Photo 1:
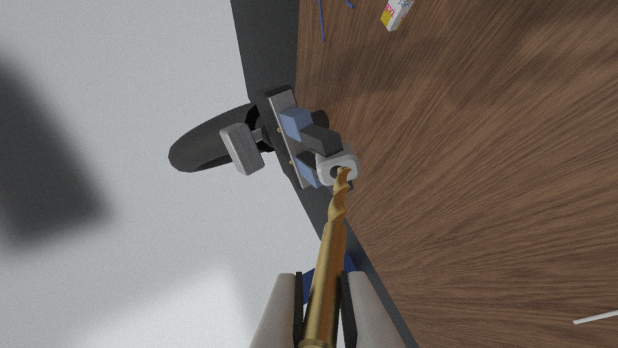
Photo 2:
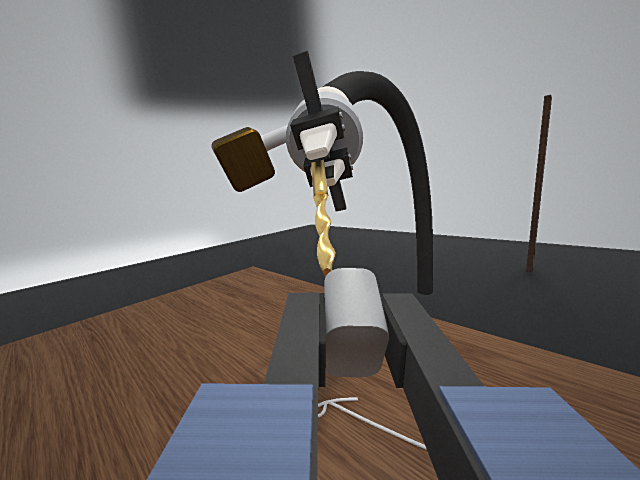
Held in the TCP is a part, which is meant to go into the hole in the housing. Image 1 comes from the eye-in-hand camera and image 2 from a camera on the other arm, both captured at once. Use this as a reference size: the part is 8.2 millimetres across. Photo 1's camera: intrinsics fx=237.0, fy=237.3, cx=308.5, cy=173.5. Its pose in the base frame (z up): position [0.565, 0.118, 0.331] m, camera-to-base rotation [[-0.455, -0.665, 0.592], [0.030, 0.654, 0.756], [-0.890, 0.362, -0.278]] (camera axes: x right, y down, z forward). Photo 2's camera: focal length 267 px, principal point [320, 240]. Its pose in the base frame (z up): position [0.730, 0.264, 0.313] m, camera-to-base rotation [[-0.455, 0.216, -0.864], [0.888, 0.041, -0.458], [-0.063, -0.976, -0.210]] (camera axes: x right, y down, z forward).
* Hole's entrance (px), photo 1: [337, 172]
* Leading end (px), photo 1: [344, 169]
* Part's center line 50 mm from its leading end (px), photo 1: [335, 225]
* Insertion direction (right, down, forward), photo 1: [-0.01, -0.44, 0.90]
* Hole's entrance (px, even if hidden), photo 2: [347, 288]
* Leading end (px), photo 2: [328, 273]
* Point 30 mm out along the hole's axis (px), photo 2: [342, 240]
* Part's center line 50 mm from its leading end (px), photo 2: [321, 198]
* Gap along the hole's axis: 12 mm
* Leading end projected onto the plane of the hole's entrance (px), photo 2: [328, 296]
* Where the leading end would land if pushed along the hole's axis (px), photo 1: [341, 160]

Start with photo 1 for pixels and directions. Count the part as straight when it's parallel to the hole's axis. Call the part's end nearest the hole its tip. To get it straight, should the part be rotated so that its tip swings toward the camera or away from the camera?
Toward the camera

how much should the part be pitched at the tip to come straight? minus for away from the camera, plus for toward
+3.8°

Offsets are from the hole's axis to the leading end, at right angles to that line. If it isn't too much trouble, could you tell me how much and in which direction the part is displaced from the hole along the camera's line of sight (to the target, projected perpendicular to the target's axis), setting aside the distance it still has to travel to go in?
7 mm toward the camera

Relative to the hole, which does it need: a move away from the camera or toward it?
away

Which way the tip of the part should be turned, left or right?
It should be turned to the left.

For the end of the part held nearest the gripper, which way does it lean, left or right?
left

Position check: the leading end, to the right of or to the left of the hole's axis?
Right

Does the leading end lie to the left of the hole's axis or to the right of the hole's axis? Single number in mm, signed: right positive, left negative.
4

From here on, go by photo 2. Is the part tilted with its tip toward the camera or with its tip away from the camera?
It's tilted 11.4° with its tip away from the camera.

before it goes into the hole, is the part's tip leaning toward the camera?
no
